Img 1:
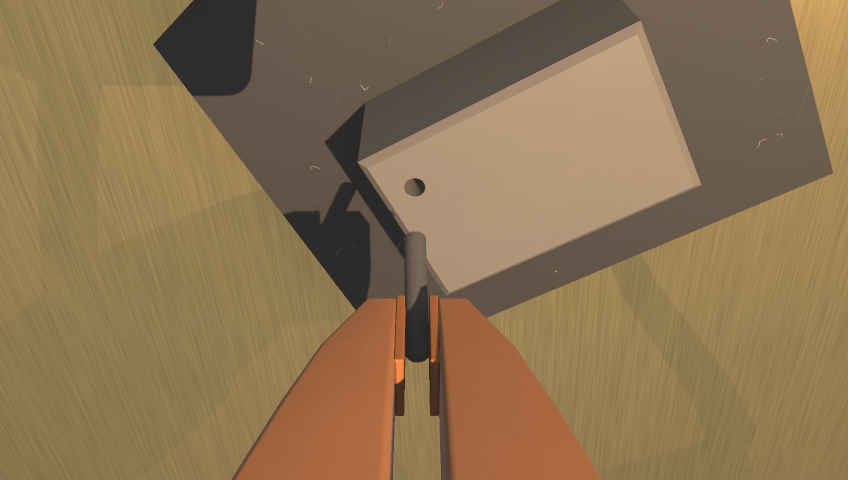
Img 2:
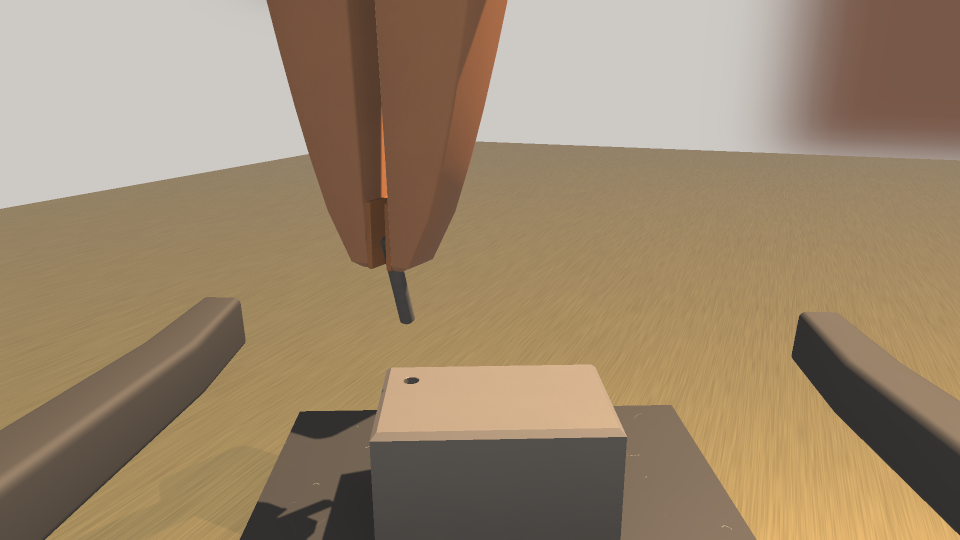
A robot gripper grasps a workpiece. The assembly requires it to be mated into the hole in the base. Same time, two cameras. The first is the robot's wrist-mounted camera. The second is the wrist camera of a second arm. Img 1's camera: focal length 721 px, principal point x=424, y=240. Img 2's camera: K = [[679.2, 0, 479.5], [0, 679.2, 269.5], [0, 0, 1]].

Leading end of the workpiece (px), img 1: x=414, y=236
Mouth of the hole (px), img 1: x=414, y=187
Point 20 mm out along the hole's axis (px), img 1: x=415, y=237
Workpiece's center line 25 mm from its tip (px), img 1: x=417, y=346
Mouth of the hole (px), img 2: x=411, y=380
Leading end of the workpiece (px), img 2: x=407, y=320
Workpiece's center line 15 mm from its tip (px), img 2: x=397, y=277
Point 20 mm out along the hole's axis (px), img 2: x=408, y=315
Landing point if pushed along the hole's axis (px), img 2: x=410, y=381
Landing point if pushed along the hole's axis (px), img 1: x=414, y=189
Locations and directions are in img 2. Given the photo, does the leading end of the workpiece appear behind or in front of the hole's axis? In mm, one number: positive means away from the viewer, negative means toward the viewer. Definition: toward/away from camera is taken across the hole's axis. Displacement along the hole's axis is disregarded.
-0.4
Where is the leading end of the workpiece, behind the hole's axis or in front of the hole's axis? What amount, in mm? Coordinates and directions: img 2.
In front, 0.4 mm
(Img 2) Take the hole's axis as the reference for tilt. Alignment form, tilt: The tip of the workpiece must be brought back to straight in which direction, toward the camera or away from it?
The tip must be brought back 16° toward the camera.
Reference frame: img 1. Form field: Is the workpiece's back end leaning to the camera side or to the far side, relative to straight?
The back end leans 18° to the far side.
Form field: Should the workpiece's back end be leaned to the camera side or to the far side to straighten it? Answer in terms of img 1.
The back end should be leaned 18° to the camera side.
